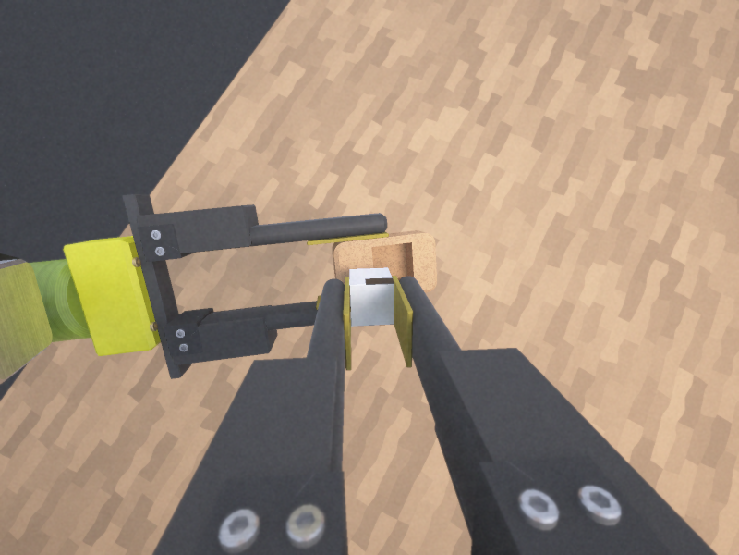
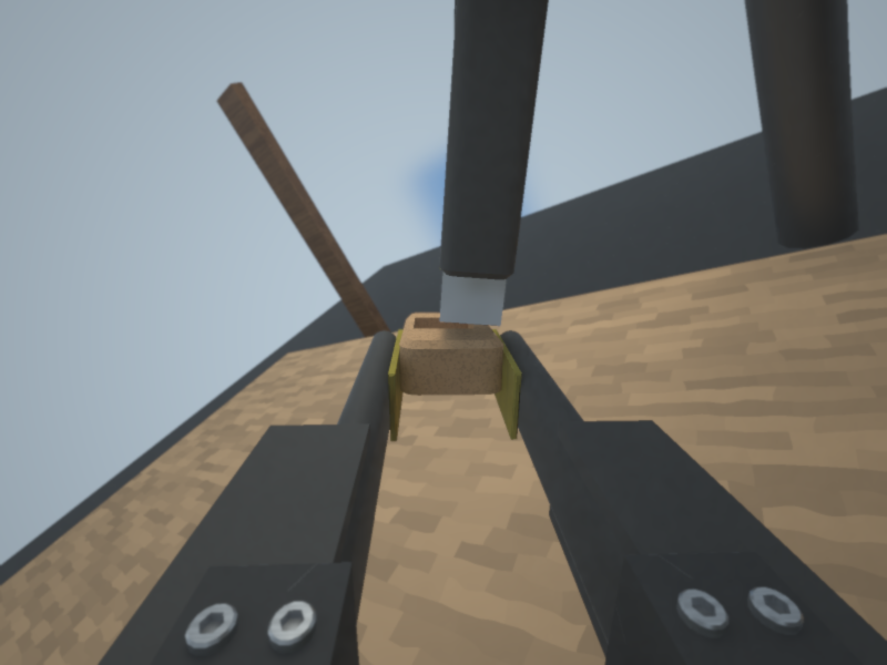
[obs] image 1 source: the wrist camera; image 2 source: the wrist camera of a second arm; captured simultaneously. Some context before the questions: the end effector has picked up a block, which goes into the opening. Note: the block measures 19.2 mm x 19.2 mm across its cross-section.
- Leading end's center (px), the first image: (369, 286)
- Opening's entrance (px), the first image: (393, 265)
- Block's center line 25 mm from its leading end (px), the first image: (372, 304)
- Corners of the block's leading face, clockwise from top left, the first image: (349, 269), (388, 267), (388, 303), (350, 305)
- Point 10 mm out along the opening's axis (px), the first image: (398, 268)
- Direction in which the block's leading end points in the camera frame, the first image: [-0.06, -0.29, 0.96]
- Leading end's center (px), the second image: (469, 315)
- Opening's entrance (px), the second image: (442, 322)
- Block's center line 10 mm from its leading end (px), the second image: (471, 286)
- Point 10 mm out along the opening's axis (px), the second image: (442, 296)
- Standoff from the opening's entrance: 5.4 mm
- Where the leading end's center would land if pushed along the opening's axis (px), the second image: (468, 330)
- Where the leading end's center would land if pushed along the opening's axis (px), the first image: (367, 284)
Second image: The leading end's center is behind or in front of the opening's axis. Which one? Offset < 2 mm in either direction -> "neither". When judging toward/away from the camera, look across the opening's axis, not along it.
In front
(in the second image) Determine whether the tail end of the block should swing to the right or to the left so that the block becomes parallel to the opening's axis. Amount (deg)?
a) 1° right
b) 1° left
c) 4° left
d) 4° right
c
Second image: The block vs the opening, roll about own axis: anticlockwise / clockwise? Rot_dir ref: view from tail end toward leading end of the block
Clockwise
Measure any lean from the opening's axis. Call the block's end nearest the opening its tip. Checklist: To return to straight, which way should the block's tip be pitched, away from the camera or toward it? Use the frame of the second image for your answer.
The tip should be pitched 7° toward the camera.
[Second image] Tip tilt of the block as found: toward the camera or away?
As found, the tip is tilted 7° away from the camera.
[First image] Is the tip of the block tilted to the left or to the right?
The tip is tilted to the right.
